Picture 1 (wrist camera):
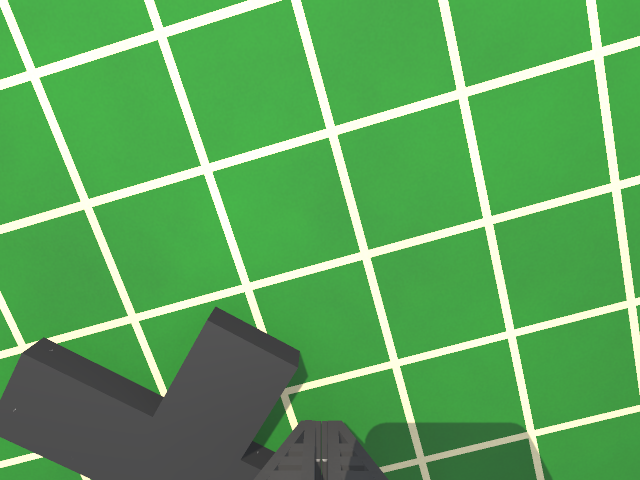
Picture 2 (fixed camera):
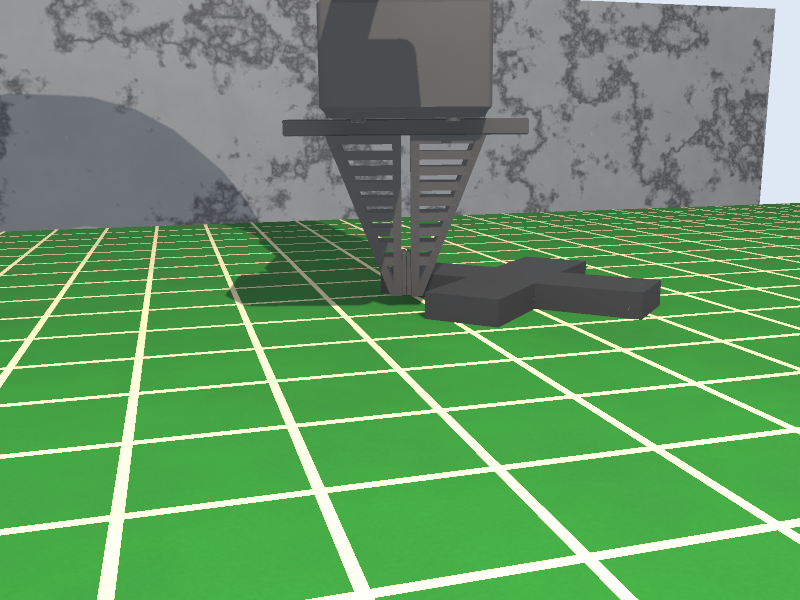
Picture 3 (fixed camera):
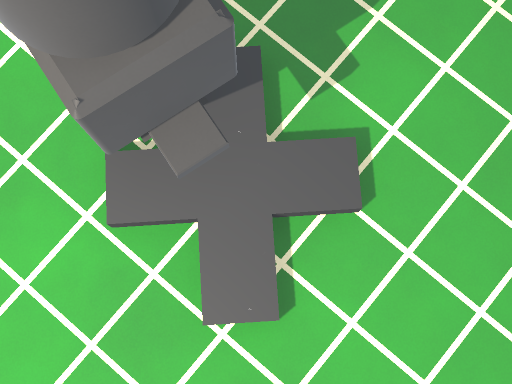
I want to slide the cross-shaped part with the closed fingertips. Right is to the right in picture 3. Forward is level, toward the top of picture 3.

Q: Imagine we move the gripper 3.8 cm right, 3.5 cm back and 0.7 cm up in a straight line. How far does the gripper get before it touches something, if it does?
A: About 1.0 cm
